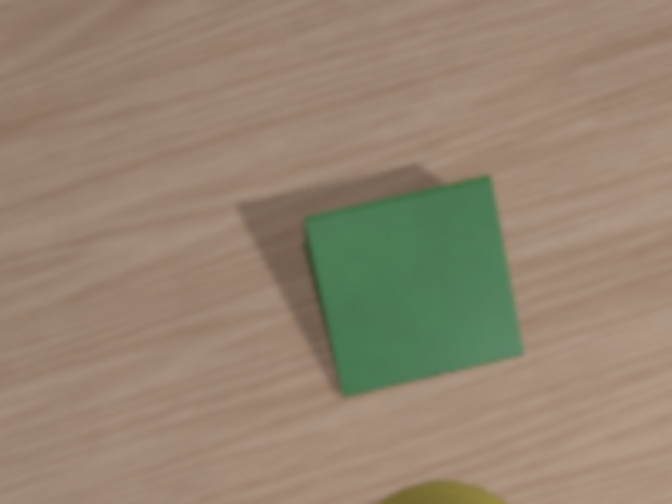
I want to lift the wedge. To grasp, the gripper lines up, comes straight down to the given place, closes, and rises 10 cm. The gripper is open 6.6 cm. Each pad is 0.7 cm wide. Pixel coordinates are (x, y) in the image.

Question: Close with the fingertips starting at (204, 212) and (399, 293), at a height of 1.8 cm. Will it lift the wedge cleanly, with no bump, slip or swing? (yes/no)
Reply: no
